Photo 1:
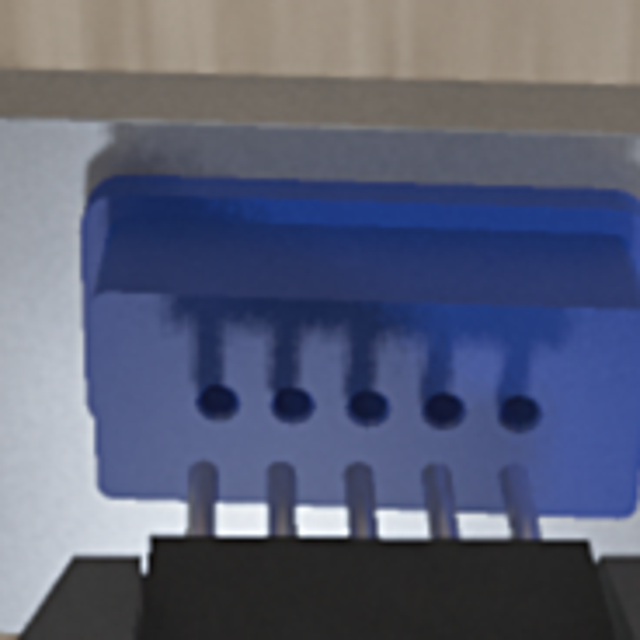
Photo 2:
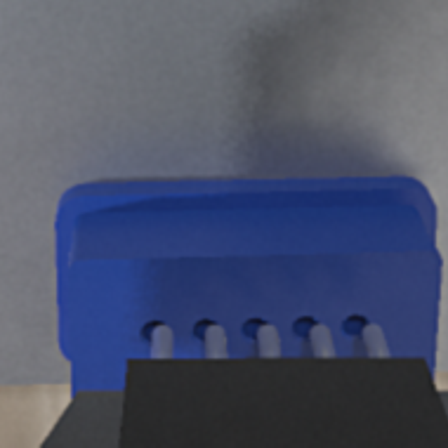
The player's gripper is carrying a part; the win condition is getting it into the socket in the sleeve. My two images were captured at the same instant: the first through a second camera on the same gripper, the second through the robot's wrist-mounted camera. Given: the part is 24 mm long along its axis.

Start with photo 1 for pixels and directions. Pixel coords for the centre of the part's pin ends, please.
(358, 473)
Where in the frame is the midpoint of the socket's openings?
(368, 408)
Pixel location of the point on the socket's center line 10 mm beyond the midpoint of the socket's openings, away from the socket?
(374, 525)
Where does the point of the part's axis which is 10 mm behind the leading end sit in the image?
(370, 609)
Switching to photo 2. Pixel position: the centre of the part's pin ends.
(267, 334)
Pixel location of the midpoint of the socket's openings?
(255, 330)
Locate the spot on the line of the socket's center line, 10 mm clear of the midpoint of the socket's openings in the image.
(268, 405)
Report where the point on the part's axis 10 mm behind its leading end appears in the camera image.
(278, 407)
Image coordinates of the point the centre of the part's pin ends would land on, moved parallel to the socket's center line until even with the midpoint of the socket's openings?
(263, 310)
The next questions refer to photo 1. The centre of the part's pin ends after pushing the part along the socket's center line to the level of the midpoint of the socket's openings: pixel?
(356, 435)
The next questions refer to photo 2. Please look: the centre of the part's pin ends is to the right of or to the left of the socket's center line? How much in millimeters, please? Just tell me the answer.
1.1 mm right
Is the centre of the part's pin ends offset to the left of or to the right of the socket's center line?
right
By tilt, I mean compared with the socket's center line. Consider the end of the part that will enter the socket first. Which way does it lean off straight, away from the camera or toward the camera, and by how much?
Away from the camera, 3.4°
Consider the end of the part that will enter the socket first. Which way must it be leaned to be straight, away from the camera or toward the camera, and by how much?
Toward the camera, 3.4°
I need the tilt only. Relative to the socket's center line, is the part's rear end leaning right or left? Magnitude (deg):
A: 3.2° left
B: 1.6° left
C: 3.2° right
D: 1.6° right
B
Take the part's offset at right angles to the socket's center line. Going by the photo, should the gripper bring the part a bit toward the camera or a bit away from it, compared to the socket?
A bit away from the camera, 2.1 mm.
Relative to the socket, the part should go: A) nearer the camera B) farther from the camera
B
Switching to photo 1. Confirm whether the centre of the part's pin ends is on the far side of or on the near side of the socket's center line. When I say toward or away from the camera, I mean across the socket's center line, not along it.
far side
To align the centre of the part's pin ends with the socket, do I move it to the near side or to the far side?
near side
